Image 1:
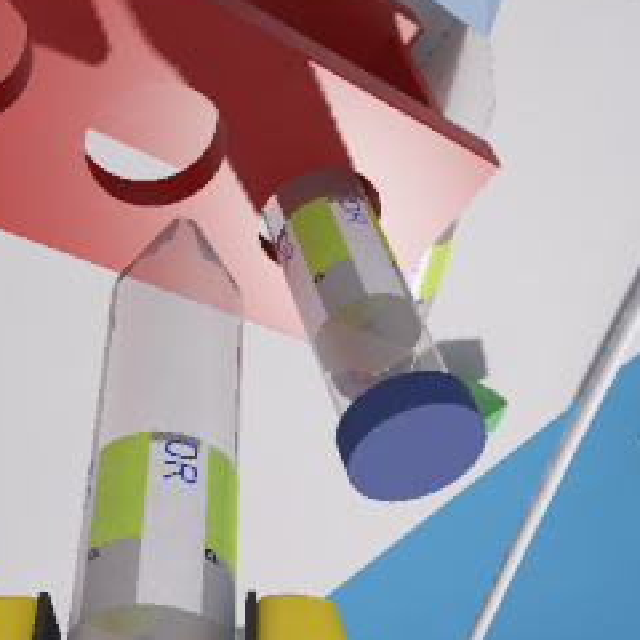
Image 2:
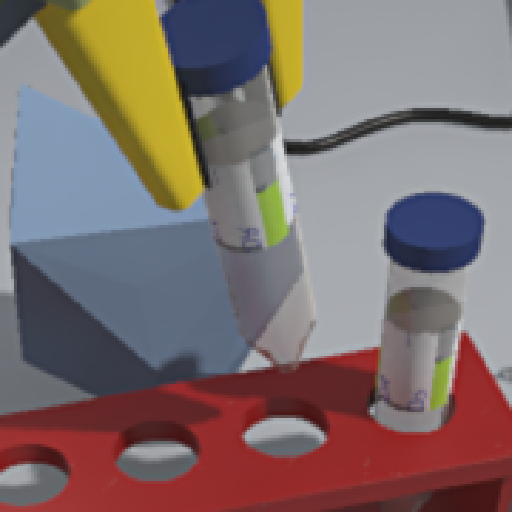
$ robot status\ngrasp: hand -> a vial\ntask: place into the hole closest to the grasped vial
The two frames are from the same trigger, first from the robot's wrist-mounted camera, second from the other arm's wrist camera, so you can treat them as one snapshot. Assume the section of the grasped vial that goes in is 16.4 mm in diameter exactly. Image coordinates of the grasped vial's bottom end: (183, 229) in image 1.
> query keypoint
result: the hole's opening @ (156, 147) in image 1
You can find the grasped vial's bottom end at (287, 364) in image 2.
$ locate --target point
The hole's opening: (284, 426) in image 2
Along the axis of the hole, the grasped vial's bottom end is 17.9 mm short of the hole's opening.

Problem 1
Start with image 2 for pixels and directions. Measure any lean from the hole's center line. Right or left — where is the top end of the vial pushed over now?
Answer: It is pushed over to the left.
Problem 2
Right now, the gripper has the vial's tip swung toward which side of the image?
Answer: Right
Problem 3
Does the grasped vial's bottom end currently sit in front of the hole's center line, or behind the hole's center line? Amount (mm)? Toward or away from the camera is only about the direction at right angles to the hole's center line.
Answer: 0 mm
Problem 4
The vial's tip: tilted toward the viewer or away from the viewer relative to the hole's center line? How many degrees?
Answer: Away, 10.6°
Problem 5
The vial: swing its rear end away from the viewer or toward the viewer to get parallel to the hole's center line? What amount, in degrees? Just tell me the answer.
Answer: Away, 10.6°
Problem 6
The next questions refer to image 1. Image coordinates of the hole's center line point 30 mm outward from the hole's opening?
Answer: (202, 290)
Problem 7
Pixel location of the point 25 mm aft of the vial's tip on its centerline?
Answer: (173, 363)
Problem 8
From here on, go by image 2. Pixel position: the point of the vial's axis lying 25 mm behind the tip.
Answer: (269, 286)
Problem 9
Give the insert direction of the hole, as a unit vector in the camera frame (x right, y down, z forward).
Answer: [0.08, 0.66, 0.75]
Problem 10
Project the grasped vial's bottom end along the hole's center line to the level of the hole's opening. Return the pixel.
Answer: (285, 426)
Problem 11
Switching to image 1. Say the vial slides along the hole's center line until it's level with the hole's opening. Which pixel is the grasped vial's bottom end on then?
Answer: (157, 147)
